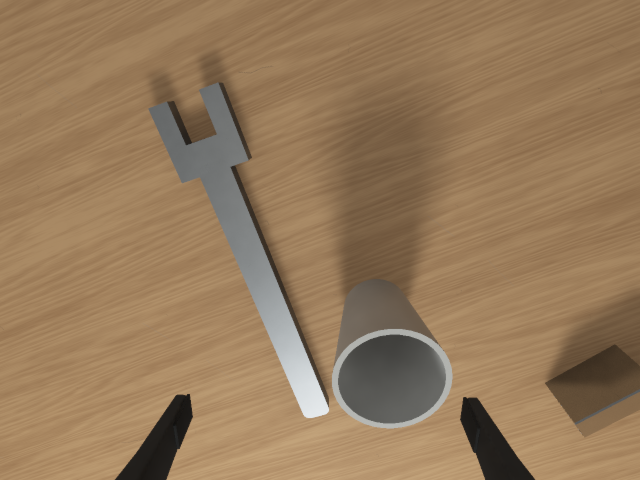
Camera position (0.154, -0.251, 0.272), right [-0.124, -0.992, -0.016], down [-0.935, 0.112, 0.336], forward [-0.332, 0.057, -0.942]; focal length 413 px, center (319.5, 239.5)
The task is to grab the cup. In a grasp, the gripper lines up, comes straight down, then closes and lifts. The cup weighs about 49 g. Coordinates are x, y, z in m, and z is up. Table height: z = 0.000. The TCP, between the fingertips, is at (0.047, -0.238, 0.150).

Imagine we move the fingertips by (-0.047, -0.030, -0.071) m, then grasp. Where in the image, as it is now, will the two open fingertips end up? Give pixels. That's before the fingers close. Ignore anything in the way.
(301, 376) and (477, 378)

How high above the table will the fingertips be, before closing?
0.079 m

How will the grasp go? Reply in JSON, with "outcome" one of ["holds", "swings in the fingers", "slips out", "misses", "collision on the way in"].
{"outcome": "holds"}
